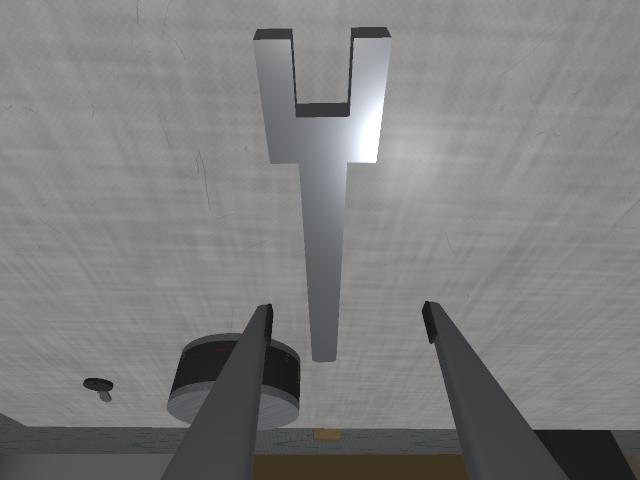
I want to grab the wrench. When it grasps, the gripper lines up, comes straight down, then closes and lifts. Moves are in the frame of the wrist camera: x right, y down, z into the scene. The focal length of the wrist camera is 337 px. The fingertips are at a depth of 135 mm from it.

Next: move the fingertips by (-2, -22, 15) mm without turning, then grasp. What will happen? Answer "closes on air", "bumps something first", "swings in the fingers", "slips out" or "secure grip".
secure grip
